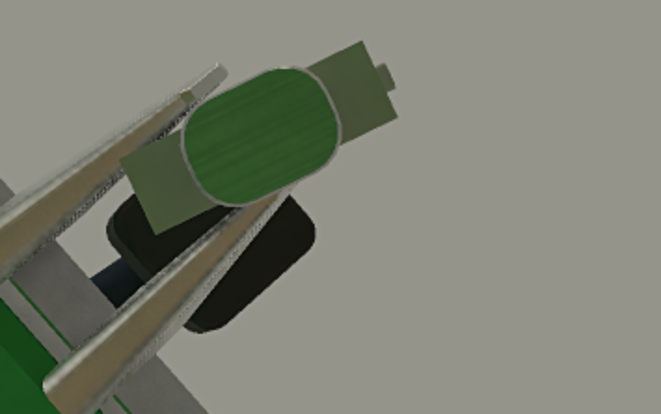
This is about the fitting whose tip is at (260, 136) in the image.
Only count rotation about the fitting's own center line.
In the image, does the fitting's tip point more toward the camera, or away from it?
Toward

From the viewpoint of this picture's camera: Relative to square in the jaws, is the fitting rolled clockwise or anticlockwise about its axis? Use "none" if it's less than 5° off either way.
Clockwise

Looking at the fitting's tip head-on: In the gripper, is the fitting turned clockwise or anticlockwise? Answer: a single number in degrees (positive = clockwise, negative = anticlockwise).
16
